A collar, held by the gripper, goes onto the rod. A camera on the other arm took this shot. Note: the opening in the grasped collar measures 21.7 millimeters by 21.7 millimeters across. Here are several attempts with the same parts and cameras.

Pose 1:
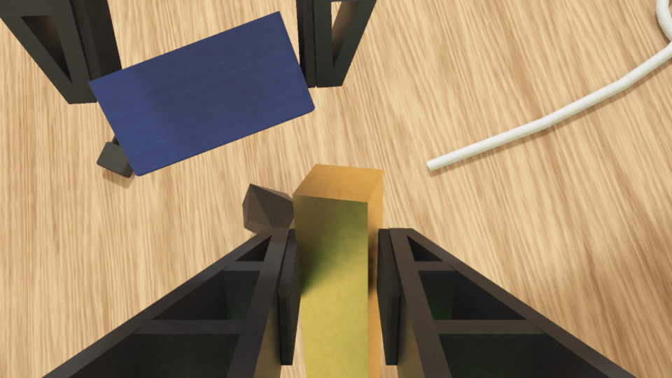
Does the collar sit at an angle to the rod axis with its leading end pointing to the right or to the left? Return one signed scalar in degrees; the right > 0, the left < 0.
+17

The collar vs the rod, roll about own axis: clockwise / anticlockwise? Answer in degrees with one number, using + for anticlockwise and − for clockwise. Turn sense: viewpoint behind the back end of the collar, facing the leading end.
+24
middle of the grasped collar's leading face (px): (232, 126)
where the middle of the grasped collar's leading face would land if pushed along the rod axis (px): (236, 159)
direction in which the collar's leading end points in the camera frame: [0.33, 0.88, 0.33]

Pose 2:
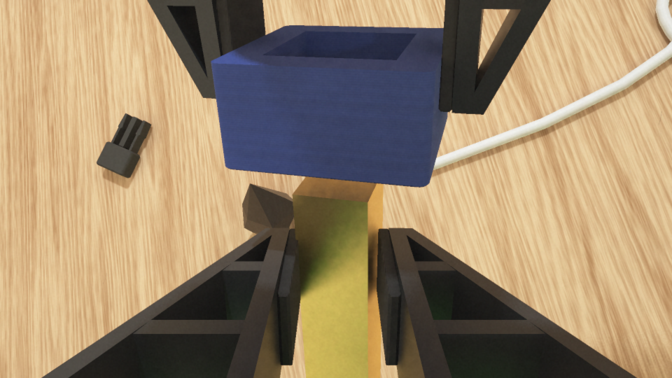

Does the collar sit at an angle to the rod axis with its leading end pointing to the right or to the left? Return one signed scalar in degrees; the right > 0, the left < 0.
0

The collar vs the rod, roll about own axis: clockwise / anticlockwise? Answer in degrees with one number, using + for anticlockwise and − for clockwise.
0
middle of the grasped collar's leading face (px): (347, 140)
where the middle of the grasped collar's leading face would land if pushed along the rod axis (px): (347, 179)
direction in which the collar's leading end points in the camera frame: [0.03, 0.89, 0.45]

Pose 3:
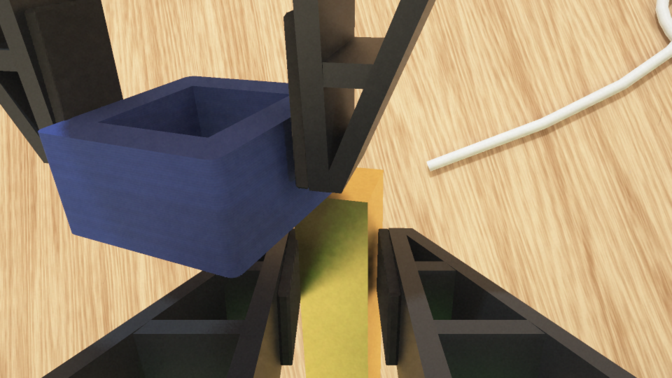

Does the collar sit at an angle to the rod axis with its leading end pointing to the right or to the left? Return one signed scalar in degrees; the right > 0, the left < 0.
+2

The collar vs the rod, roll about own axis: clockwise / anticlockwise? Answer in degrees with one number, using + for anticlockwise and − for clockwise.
-11
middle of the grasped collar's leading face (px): (217, 205)
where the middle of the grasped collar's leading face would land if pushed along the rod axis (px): (217, 209)
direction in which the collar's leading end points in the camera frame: [0.06, 0.89, 0.44]

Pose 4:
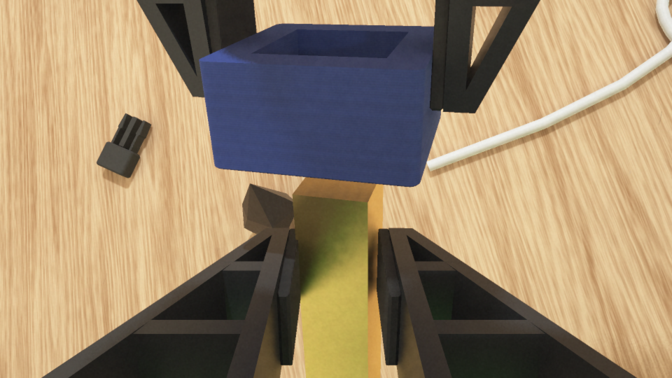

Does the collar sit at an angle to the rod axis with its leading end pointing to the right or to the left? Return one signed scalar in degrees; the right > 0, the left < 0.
0

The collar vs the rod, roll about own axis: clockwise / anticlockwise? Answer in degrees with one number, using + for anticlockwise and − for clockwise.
0
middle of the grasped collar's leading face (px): (338, 139)
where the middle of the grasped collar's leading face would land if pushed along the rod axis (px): (339, 181)
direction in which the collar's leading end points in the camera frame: [0.03, 0.89, 0.45]

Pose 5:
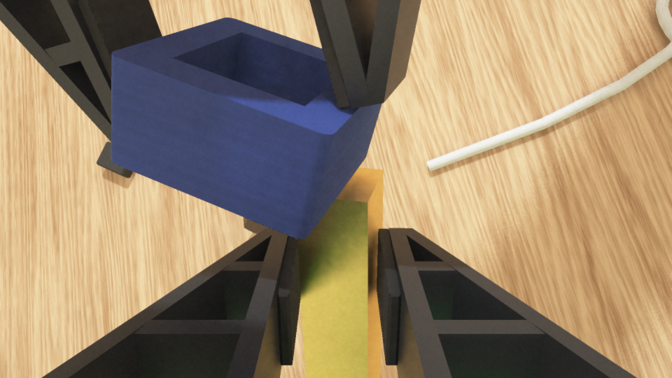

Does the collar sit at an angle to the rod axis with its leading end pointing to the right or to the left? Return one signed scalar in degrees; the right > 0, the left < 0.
-14

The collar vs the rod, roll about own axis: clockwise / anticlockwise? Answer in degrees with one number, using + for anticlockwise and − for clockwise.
-3
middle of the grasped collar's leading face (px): (253, 158)
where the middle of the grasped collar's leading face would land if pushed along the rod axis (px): (257, 193)
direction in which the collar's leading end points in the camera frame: [-0.23, 0.83, 0.52]

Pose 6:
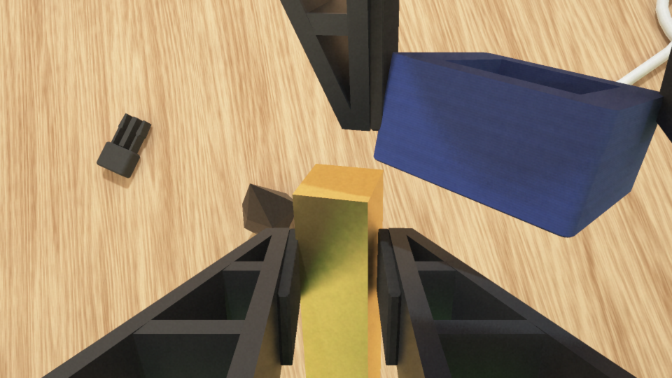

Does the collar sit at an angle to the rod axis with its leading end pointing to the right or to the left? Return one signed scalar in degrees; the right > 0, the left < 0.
-9

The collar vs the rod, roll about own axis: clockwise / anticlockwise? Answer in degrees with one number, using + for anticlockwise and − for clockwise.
-26
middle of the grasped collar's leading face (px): (504, 175)
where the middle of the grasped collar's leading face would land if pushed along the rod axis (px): (502, 196)
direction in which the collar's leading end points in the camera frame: [-0.15, 0.91, 0.38]

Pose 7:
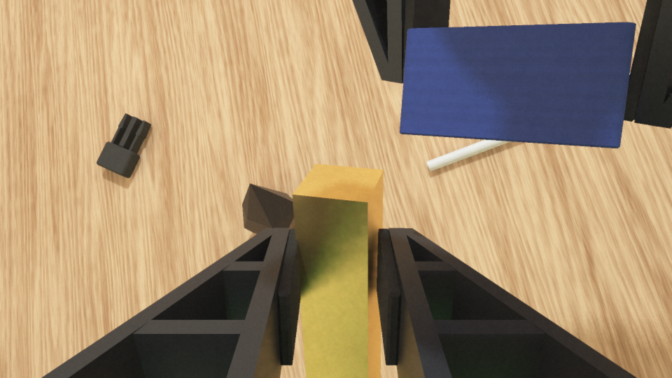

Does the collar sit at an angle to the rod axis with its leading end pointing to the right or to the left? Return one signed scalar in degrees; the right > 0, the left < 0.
-2

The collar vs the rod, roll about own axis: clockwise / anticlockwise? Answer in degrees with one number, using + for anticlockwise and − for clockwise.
-12
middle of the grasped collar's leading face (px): (514, 141)
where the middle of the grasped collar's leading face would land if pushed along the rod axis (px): (510, 175)
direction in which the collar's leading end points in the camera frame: [-0.06, 0.99, 0.13]

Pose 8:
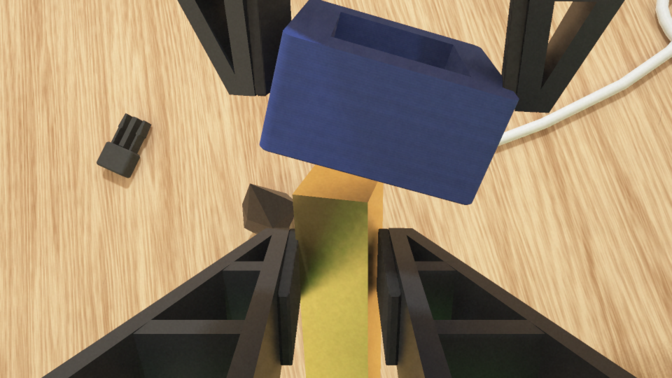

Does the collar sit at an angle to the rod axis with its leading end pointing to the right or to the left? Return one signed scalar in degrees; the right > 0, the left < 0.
-16

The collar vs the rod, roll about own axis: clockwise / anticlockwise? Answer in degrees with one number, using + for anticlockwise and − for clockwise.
+11
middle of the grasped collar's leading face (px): (368, 136)
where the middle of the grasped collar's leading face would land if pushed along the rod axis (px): (368, 184)
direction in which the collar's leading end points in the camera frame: [-0.26, 0.84, 0.47]
